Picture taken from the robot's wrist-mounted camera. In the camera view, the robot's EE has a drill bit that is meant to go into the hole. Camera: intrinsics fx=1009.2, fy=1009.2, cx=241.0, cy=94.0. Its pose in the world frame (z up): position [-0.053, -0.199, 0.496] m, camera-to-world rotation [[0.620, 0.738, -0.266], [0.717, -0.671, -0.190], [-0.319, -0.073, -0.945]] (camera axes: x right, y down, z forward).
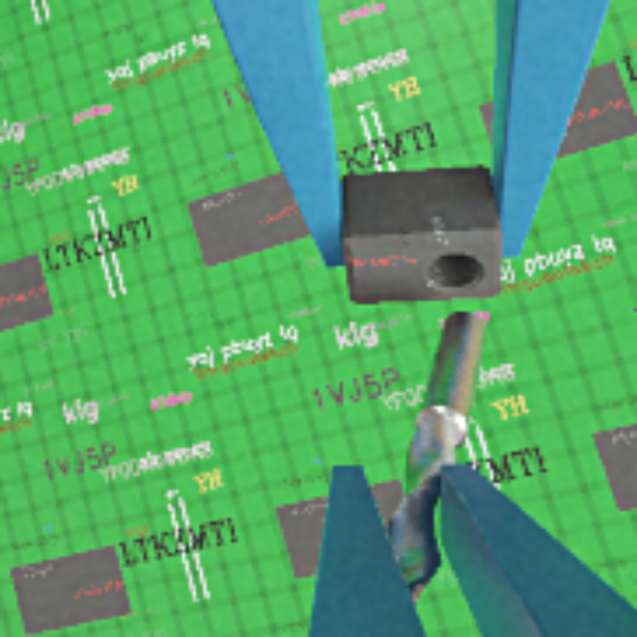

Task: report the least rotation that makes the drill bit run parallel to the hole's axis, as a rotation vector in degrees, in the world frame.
[7, 24, 5]

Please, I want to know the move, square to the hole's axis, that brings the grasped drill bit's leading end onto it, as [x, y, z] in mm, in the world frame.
[-2.0, 1.0, 2.2]

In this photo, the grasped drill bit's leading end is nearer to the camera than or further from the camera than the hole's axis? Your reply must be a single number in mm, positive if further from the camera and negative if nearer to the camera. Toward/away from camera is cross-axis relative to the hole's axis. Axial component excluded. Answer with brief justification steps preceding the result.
Leading end at (465, 328), hole at (454, 273)
Gap along the axis ≈ 12.2 mm
Pushed straight in, it lands at (458, 282)
Its miss has a component of 9.7 px further from the camera
Scale that way ≈ 3.11 px/mm
Offset = 9.7 / 3.11 = 3.1 mm
Answer: 3.1

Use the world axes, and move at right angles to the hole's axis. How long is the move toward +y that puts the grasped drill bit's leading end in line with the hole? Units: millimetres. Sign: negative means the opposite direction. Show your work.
Move to the right ≈ -0.6 mm, along [0.55, 0.83, -0.13]
Move further from the camera ≈ -3.1 mm, along [0.55, -0.47, -0.69]
y: -0.6 × 0.83 + -3.1 × -0.47 = 1.0 mm
Answer: 1.0

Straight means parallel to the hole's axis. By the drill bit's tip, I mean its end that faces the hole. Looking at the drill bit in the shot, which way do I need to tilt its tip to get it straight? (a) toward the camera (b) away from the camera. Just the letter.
a

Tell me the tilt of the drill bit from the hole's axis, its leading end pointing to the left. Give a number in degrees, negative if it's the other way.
-11

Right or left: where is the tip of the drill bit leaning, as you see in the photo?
right

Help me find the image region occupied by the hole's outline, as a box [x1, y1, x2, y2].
[428, 256, 480, 290]

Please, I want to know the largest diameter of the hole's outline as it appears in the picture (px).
52

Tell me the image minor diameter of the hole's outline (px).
34

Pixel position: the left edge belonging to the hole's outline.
(429, 276)

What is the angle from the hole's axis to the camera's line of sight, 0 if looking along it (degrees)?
49

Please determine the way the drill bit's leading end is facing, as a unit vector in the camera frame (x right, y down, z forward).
[0.32, -0.29, 0.90]

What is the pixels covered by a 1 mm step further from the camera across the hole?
3.1
